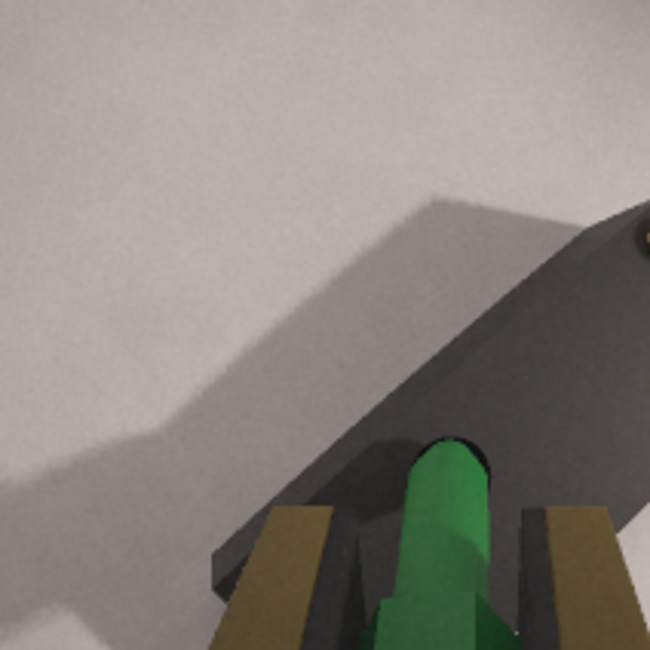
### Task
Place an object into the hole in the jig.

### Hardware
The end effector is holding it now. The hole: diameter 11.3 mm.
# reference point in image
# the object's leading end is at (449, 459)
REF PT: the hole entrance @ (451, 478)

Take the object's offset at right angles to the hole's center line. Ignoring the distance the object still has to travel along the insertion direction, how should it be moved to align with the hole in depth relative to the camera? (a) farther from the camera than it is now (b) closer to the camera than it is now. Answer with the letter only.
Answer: a
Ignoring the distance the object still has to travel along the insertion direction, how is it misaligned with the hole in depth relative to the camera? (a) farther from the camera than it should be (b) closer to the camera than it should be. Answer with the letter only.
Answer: b
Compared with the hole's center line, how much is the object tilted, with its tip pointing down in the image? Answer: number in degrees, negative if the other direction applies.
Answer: -30.3
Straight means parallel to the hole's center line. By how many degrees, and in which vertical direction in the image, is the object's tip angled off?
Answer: 30.3° up
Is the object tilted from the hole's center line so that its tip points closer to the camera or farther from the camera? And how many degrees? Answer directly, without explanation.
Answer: 9.7 degrees farther
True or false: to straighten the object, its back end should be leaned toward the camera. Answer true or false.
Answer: false
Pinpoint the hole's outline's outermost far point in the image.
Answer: (490, 487)
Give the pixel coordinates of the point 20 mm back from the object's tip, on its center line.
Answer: (444, 550)
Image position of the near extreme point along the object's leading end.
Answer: (428, 453)
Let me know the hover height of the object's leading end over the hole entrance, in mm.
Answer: 3
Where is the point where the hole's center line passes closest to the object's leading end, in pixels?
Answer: (457, 480)
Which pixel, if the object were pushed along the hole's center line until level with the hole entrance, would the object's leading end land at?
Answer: (443, 458)
